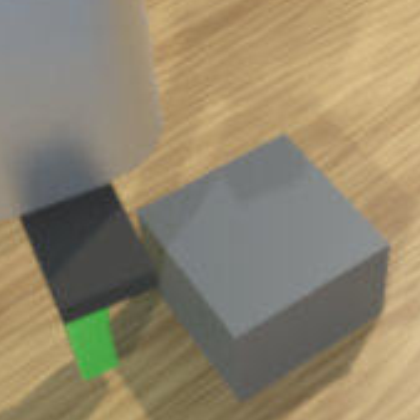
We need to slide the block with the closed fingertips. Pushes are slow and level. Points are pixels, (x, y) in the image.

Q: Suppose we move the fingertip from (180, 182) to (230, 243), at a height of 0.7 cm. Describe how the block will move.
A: It slides along with almost no turn.
